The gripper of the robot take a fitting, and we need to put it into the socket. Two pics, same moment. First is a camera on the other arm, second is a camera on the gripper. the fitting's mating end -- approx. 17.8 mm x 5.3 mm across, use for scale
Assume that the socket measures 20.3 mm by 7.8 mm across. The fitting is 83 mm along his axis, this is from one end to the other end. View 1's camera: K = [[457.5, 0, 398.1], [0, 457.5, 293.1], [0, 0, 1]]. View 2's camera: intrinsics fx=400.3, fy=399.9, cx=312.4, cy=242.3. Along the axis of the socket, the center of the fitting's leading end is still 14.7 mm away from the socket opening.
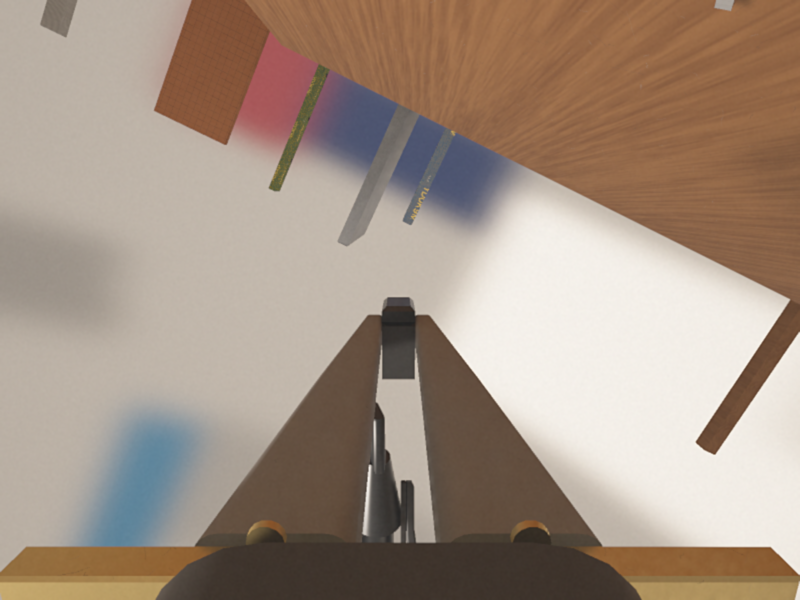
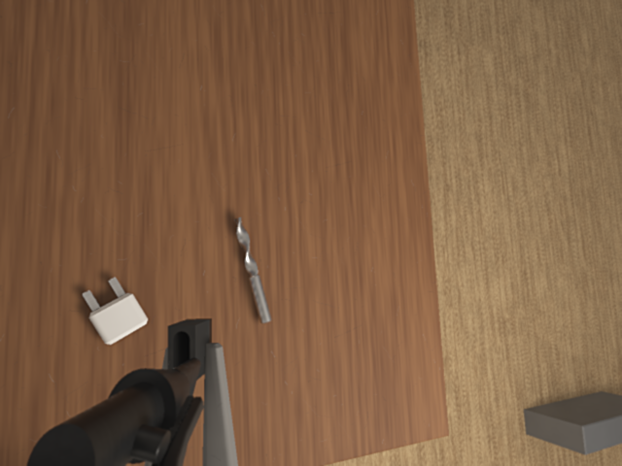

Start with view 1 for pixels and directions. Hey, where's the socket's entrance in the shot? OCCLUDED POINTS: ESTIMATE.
(398, 369)
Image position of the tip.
(375, 410)
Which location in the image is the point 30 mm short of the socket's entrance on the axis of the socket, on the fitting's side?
(398, 437)
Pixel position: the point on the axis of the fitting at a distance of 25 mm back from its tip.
(375, 466)
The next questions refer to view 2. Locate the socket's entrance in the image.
(181, 353)
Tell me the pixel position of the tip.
(191, 378)
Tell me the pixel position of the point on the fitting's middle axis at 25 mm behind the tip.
(167, 395)
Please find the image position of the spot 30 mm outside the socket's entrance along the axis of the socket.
(153, 370)
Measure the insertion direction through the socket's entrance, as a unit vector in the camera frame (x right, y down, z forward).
[0.03, 0.07, 1.00]
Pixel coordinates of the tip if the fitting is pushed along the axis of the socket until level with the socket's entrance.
(201, 370)
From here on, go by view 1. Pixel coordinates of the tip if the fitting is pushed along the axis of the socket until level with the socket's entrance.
(374, 375)
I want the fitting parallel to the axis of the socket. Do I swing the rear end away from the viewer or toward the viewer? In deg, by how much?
toward, 1.9°
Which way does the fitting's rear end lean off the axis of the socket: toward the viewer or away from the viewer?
away
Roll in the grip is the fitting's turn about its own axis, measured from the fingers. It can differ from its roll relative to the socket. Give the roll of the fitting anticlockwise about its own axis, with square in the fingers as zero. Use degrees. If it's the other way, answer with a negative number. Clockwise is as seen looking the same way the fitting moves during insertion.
-14.3
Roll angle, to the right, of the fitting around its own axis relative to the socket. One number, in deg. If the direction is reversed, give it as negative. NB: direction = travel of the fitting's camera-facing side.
14.3
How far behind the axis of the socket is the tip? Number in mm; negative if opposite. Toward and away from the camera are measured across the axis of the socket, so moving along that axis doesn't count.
-7.2
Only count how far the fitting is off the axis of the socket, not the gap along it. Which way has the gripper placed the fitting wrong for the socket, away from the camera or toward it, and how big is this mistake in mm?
Toward the camera, 7.2 mm.
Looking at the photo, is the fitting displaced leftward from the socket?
Yes
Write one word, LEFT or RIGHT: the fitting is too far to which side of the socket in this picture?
LEFT
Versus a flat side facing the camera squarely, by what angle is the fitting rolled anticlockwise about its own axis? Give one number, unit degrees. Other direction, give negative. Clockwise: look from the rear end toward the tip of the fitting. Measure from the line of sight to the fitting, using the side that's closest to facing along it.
-11.2
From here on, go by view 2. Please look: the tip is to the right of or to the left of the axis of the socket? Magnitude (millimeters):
right, 9.6 mm
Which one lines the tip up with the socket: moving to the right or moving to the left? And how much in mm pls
left, 9.6 mm
